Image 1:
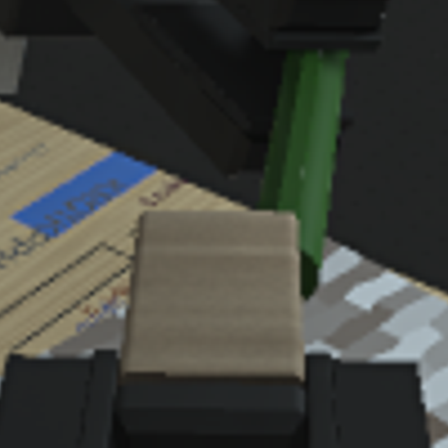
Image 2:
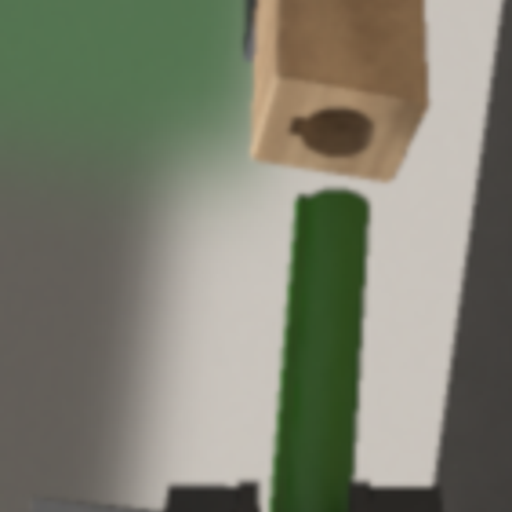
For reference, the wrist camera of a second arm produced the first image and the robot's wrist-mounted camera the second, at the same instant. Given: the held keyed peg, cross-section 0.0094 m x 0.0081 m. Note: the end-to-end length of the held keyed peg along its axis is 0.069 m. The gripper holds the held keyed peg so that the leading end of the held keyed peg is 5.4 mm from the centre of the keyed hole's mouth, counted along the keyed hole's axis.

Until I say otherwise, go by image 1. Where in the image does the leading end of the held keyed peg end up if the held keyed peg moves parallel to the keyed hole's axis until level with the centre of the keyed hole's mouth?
[283, 303]
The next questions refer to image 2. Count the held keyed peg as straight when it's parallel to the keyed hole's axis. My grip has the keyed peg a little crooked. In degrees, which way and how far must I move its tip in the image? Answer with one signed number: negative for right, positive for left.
4°
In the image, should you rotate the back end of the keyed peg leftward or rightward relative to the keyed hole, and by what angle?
Rightward, 4°
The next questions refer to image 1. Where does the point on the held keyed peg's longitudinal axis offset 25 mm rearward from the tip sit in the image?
[300, 161]
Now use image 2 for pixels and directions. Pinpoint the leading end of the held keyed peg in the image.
[338, 205]
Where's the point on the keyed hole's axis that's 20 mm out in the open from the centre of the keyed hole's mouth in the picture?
[338, 270]
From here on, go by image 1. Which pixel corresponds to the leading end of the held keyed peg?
[282, 276]
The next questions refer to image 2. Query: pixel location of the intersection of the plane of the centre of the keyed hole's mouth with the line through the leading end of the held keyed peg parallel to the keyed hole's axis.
[338, 171]
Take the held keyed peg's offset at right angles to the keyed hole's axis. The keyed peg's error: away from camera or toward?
Away from the camera.
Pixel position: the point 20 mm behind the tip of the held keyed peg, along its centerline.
[328, 351]
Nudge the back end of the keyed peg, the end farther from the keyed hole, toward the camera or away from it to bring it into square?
Toward the camera
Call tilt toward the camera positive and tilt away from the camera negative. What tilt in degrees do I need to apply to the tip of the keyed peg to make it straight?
-5°
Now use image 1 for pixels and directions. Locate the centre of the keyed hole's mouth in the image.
[217, 287]
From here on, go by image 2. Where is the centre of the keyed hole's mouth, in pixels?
[337, 133]
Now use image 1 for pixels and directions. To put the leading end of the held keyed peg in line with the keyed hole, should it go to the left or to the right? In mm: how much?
7 mm left
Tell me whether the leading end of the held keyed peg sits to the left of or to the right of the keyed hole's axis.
right
